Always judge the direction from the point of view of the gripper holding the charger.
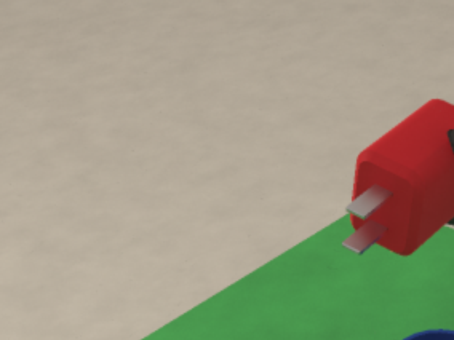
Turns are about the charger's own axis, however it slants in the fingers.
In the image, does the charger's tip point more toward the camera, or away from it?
Toward
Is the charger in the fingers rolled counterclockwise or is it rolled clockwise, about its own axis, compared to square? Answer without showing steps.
Clockwise
